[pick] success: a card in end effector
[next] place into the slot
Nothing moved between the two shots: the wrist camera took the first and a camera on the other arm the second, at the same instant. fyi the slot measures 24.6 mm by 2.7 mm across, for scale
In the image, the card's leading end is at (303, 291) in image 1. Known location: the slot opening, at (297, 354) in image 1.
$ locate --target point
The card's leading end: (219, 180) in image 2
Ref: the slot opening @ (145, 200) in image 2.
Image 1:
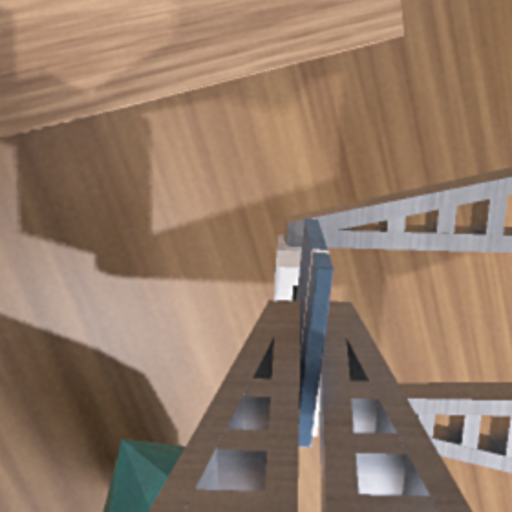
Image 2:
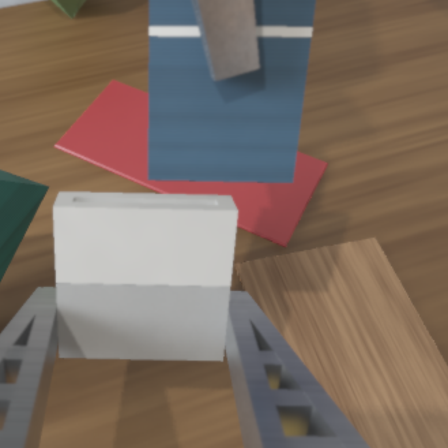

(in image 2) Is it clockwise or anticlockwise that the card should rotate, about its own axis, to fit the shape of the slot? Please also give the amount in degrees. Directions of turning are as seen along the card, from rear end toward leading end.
Anticlockwise, 3 degrees
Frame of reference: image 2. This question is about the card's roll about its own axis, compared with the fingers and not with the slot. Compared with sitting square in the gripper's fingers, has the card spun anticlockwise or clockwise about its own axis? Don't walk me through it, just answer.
Clockwise
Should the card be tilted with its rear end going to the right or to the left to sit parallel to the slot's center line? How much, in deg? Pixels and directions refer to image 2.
Right, 1 degree
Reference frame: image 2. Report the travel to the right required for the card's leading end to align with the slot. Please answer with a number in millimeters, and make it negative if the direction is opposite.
-12.3
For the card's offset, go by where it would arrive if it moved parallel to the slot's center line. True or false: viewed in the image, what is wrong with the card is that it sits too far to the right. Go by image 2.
True
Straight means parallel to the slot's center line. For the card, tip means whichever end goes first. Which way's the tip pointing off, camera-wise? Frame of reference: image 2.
Away from the camera.
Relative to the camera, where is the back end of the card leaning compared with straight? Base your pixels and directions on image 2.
Toward the camera
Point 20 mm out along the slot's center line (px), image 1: (298, 398)
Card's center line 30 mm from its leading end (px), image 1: (312, 355)
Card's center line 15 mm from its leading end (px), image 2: (225, 87)
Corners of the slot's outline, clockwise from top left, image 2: (74, 196), (216, 199), (218, 204), (72, 201)
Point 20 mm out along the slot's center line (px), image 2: (148, 77)
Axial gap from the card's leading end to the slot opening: 3.9 mm
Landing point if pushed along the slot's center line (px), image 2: (217, 203)
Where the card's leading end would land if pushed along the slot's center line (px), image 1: (302, 285)
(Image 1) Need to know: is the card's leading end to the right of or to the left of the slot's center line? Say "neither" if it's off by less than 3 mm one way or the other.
neither
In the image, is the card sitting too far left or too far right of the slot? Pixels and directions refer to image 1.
Right
